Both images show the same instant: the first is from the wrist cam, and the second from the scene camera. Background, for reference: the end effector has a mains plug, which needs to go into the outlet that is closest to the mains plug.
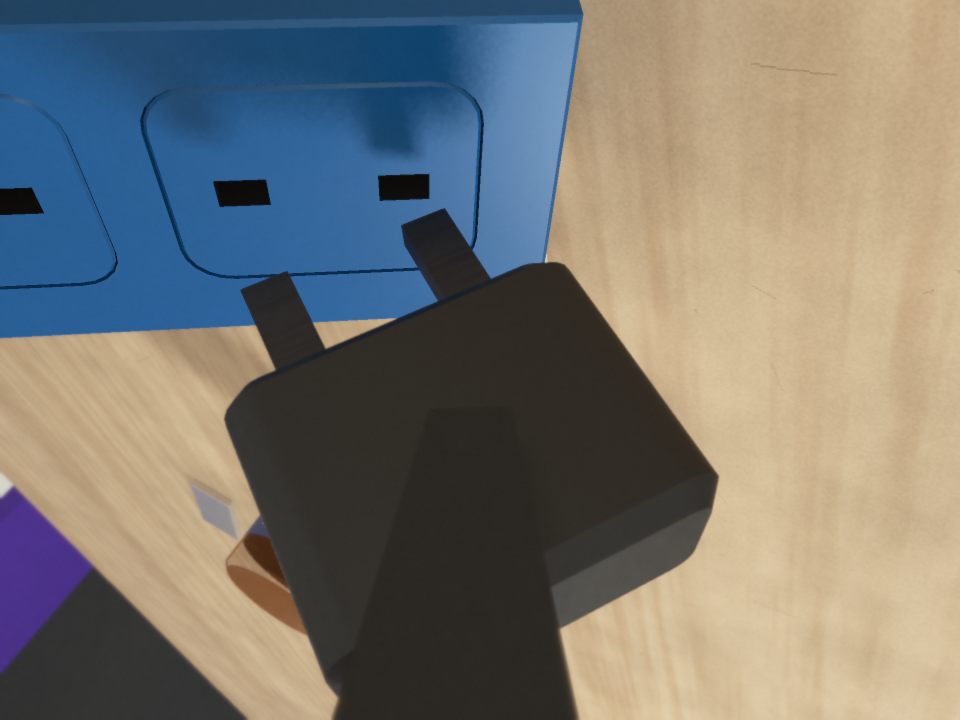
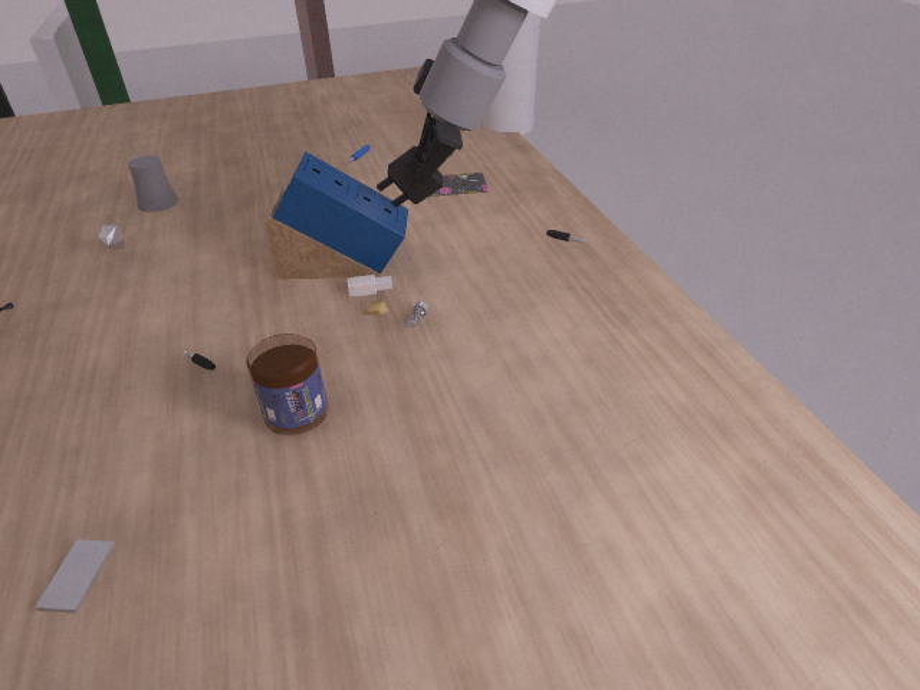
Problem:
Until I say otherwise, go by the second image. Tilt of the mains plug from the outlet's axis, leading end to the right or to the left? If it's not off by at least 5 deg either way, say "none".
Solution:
Left

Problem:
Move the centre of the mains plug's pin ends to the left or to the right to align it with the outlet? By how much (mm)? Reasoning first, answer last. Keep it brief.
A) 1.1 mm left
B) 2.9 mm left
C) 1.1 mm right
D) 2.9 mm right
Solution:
Leading end at (386, 196), outlet at (377, 204)
Gap along the axis ≈ 12.1 mm
Pushed straight in, it lands at (380, 206)
Its miss has a component of 3.1 px to the right
Scale that way ≈ 1.08 px/mm
Offset = 3.1 / 1.08 = 2.9 mm
So: B

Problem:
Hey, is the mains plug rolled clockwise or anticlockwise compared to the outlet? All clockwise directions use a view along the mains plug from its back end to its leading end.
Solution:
Anticlockwise

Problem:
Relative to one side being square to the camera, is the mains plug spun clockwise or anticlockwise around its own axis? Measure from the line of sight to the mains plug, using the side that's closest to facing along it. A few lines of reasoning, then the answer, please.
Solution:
Across its leading end, its midline runs from (376, 186) to (395, 206)
Square to the camera, that would run from (377, 183) to (394, 209)
So it's rolled about 24° anticlockwise
So: Anticlockwise
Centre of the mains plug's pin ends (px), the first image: (346, 255)
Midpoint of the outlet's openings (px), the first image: (324, 190)
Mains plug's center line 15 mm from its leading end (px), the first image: (392, 339)
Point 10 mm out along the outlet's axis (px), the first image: (323, 243)
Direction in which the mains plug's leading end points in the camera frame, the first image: [-0.45, -0.74, 0.50]
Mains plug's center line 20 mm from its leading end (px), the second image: (402, 185)
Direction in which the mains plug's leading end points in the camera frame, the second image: [-0.80, 0.46, 0.38]
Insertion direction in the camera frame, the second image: [-0.54, 0.66, 0.53]
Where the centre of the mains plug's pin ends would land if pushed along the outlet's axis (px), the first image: (345, 190)
